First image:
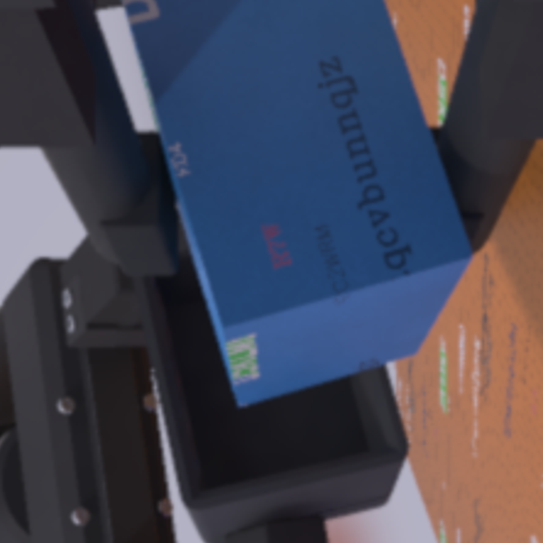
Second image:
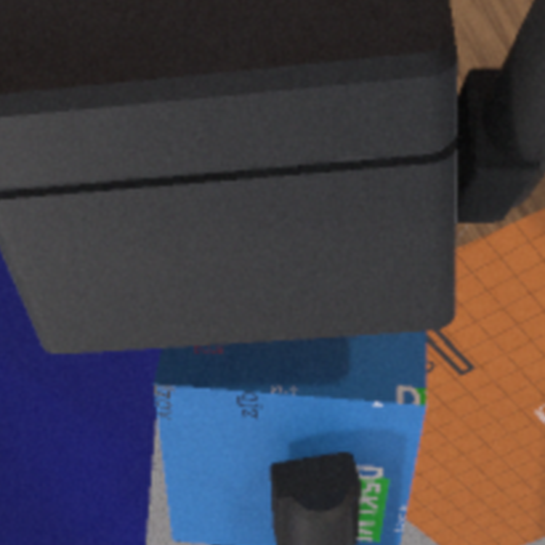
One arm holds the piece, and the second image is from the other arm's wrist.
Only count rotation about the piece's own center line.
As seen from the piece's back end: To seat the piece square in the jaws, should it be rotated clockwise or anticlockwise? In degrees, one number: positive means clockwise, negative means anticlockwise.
+16
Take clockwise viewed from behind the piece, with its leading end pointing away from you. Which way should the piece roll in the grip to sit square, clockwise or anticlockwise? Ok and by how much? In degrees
clockwise, 16 degrees
